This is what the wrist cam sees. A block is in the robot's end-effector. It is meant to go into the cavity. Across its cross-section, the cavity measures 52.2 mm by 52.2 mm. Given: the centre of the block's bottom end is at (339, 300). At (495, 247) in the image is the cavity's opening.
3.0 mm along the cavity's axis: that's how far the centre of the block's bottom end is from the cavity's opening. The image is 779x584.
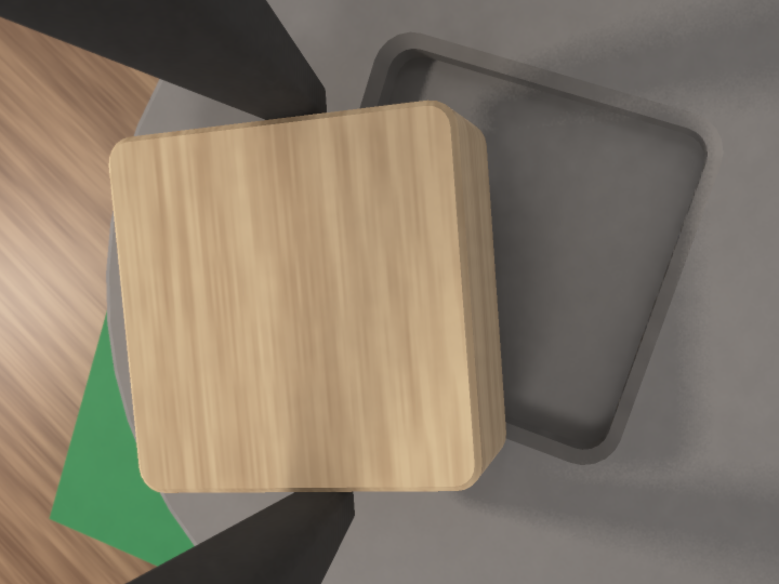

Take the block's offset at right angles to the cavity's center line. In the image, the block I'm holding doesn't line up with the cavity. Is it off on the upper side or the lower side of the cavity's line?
lower

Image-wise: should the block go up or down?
Up

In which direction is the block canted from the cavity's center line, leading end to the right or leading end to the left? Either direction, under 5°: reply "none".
none

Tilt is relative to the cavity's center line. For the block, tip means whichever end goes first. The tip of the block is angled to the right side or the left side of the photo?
It is angled to the right side.

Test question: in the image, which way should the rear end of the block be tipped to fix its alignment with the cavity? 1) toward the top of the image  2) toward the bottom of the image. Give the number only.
1

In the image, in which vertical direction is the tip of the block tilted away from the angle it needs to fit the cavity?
Up

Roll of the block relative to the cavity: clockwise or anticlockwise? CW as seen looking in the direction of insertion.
Anticlockwise

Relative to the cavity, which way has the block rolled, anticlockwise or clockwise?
Anticlockwise
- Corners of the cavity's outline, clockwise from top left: (393, 38), (717, 134), (599, 460), (298, 347)
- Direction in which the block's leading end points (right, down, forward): [0.23, -0.09, 0.97]
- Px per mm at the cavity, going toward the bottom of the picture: 6.4
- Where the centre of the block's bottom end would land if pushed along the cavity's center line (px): (345, 300)
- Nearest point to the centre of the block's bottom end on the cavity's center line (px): (492, 246)
